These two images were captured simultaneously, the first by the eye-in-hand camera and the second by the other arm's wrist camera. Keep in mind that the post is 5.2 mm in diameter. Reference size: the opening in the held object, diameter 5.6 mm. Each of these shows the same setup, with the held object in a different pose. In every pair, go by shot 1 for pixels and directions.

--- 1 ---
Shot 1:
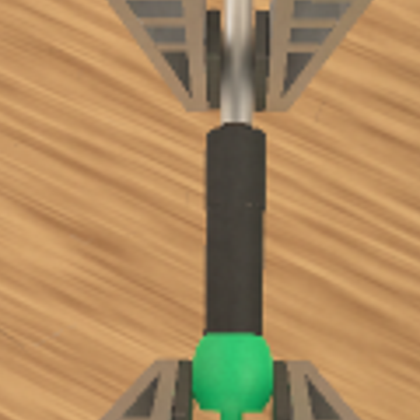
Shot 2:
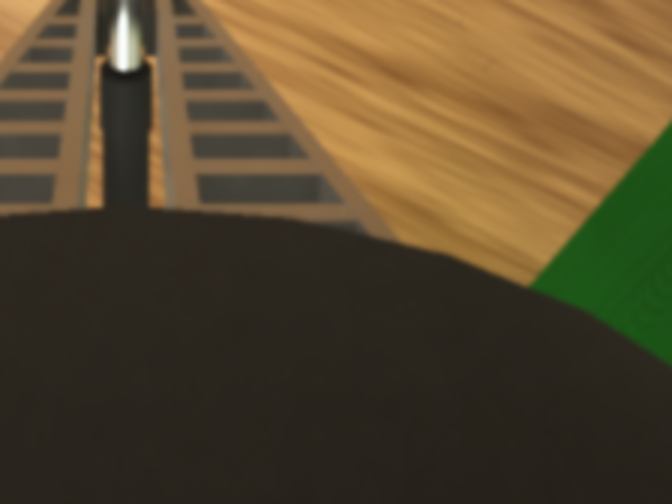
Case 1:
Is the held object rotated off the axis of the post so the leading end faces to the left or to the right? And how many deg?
0°

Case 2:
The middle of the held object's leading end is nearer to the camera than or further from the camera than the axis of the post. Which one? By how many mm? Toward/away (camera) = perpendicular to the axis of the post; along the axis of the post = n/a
0.0 mm
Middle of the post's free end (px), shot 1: (236, 127)

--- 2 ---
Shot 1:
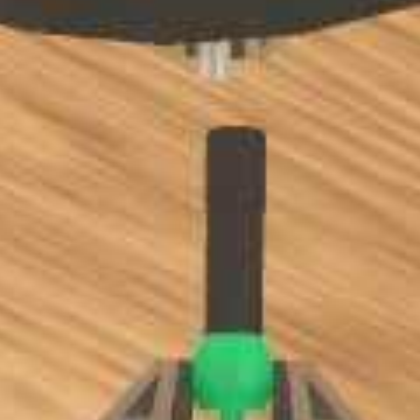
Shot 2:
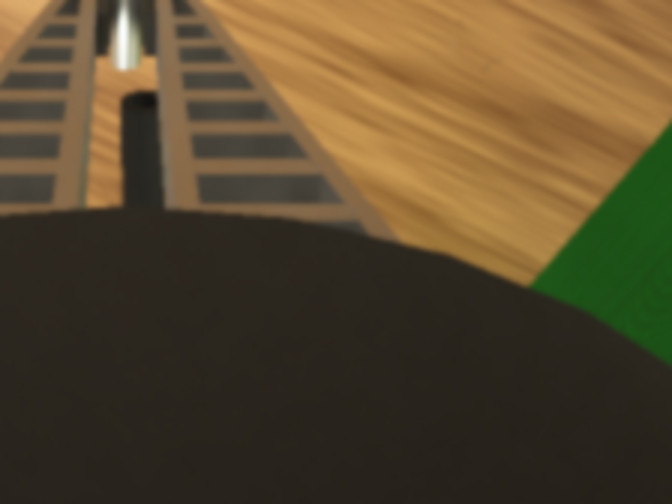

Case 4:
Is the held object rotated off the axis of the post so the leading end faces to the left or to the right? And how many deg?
0°

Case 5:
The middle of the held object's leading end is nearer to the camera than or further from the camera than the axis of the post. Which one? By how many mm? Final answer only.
0.2 mm further
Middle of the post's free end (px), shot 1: (213, 81)
